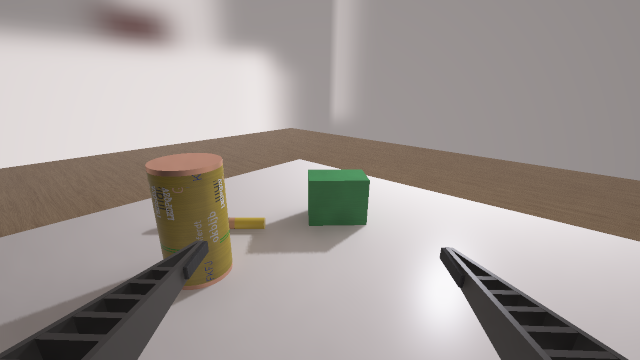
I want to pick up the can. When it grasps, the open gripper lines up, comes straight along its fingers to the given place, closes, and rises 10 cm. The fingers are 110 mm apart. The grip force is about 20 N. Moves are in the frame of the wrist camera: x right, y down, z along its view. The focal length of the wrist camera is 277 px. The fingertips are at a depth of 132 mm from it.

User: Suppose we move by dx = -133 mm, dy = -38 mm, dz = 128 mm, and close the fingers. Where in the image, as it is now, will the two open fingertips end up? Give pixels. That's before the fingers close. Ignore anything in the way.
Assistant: [121, 173] and [238, 176]

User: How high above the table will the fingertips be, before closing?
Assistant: 111 mm

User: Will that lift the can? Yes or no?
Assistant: Yes

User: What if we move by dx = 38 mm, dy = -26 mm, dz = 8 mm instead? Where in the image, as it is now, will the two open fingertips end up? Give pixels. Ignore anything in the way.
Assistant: [289, 190] and [508, 195]

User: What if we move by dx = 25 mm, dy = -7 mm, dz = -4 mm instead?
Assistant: [257, 233] and [497, 239]

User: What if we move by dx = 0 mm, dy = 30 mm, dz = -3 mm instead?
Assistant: [205, 311] and [443, 318]

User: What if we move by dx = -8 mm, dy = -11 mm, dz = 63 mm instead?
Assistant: [233, 209] and [390, 213]
